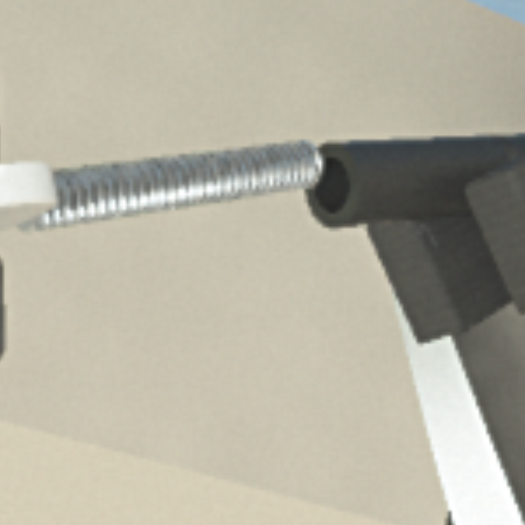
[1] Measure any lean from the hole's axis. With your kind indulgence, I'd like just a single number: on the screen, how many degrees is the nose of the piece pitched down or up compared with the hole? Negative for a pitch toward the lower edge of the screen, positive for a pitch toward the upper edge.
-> +4°
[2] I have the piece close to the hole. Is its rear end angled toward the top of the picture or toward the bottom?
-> Bottom
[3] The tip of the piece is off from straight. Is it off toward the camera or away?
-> away
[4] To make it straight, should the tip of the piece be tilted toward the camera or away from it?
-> The tip should be tilted 4° toward the camera.
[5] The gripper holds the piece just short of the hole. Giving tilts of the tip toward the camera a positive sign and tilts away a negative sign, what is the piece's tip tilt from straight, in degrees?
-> -4°
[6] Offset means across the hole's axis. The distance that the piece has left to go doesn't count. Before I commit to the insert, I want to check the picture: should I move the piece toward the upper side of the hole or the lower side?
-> Move it toward the lower side in the picture.
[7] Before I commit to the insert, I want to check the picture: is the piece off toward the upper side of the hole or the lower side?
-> It's off toward the upper side in the picture.
